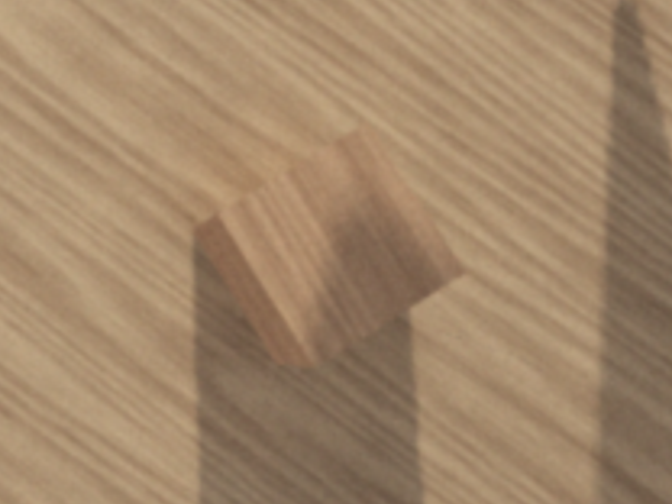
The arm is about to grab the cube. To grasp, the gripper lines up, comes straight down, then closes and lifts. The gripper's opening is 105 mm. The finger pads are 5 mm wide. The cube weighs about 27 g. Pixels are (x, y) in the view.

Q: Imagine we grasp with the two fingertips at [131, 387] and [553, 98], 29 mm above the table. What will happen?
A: It's held firmly, and lifts cleanly.
